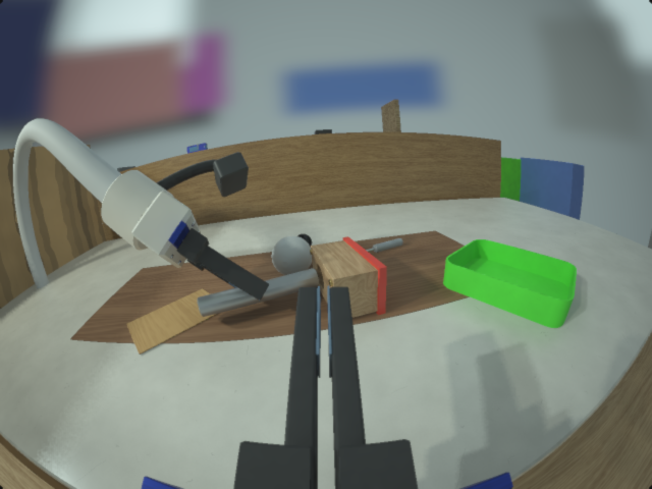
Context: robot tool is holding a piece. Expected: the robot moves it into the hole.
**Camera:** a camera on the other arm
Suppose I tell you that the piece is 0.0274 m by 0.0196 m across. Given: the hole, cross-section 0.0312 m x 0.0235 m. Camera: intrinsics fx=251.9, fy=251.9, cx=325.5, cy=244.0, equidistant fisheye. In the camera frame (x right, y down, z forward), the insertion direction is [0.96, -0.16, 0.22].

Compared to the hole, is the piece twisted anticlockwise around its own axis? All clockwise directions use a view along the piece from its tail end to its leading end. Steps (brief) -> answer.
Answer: Across its leading end, its midline runs from [312, 269] to [317, 285]
Matched to the hole, that would run from [314, 270] to [315, 284]
So it's rolled about 29° anticlockwise
Answer: yes
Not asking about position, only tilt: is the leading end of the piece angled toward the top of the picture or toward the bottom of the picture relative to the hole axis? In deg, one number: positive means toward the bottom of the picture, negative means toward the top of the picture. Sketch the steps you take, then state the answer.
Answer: Leading end at [314, 277]
50 mm back along its center line: [269, 289]
If it were straight, that would be at [268, 285]
The difference has a component of 4.2 px toward the bottom of the picture
At about 0.98 px/mm, that's 4.2 / 0.98 = 4.3 mm
Its tail end leans asin(4.3 / 50) = 5° that way, so its leading end points toward the top of the picture
Answer: -5
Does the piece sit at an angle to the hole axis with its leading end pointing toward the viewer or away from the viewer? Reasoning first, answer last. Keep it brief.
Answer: If it were straight, the piece would be seen about 81° from end-on
It's seen about 71° from end-on
Its tail end leans 81 - 71 = 10° toward the viewer, so its leading end points away from the viewer
Answer: away
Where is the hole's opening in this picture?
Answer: [319, 276]
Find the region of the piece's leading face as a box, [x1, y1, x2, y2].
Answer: [310, 269, 319, 285]
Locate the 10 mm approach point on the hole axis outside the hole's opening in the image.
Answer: [310, 278]
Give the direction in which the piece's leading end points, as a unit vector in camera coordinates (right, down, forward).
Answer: [0.90, -0.21, 0.39]
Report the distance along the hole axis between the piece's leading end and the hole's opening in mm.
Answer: 4.6 mm
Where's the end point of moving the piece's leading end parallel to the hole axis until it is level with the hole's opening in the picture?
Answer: [319, 276]
